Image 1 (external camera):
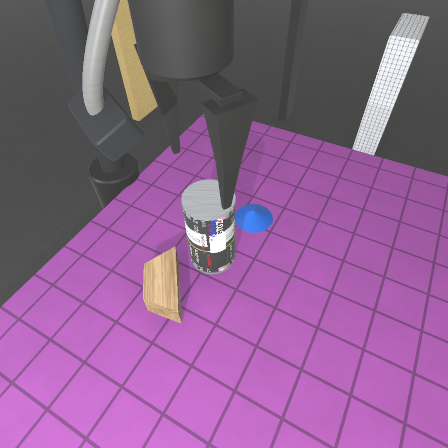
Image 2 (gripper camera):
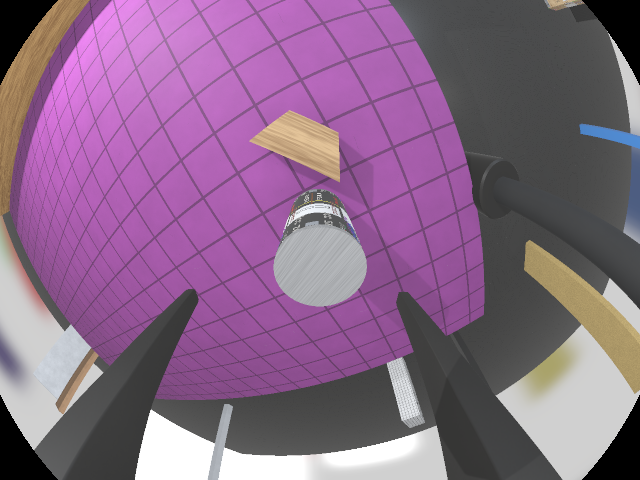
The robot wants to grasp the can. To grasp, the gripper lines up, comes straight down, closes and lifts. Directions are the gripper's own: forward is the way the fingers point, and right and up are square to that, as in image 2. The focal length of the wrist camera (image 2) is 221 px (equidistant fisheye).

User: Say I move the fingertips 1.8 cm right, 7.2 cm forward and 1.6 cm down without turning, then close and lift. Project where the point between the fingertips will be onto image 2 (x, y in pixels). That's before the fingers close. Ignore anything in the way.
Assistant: [325, 255]

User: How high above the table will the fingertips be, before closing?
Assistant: 10.0 cm

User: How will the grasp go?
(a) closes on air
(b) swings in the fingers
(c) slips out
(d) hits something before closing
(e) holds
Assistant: e
